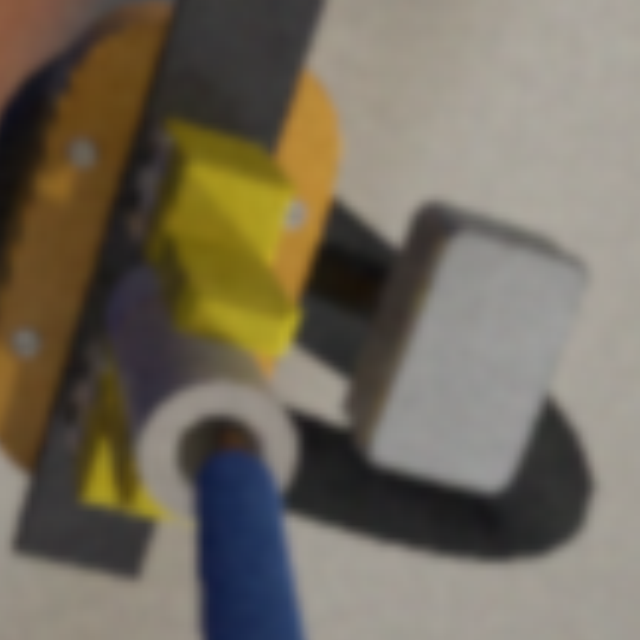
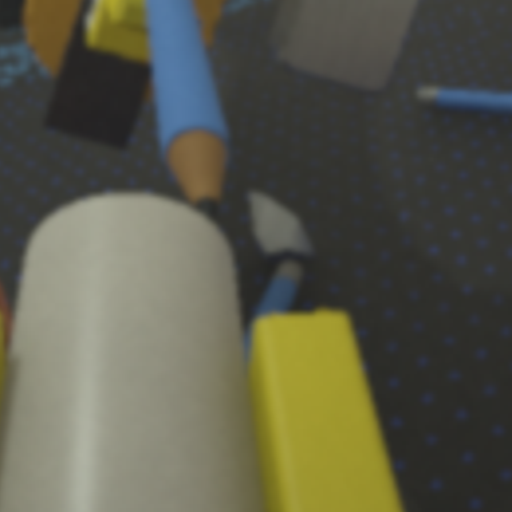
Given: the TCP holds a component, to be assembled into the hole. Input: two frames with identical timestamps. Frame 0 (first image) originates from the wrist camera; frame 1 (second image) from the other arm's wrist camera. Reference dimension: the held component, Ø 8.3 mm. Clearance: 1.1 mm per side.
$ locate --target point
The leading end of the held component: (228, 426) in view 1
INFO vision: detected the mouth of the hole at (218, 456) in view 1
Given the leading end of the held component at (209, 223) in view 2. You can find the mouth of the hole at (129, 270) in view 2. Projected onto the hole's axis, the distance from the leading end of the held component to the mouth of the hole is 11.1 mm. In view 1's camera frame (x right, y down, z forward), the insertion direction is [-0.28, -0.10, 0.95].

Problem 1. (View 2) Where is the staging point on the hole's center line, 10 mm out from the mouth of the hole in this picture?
(131, 206)

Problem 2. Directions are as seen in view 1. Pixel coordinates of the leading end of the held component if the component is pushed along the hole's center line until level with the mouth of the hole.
(213, 388)

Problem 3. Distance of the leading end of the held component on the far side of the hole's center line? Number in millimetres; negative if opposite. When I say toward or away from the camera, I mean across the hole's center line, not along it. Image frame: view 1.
-8.4

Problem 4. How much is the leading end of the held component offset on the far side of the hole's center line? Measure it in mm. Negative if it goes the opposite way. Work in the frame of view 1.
-8.4

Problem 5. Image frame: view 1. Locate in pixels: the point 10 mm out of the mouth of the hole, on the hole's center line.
(231, 492)

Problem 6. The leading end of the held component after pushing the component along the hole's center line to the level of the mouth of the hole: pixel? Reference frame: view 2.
(216, 293)

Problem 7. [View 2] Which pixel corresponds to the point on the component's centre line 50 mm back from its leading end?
(178, 52)

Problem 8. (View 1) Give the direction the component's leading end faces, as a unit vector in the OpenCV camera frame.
[-0.17, -0.10, 0.98]

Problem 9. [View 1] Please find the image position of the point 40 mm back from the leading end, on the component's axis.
(250, 617)

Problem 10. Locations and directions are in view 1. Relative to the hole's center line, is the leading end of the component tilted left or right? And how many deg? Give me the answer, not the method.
Right, 6 degrees

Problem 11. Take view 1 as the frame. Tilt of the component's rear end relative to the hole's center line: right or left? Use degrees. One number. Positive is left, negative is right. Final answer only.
6

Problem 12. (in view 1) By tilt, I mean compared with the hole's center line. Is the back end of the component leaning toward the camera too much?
Yes

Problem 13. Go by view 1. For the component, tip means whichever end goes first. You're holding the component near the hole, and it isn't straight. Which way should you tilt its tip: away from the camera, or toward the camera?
toward

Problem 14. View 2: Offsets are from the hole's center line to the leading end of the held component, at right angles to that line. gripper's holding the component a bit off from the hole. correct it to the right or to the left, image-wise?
to the left

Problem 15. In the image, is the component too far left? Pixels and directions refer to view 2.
No
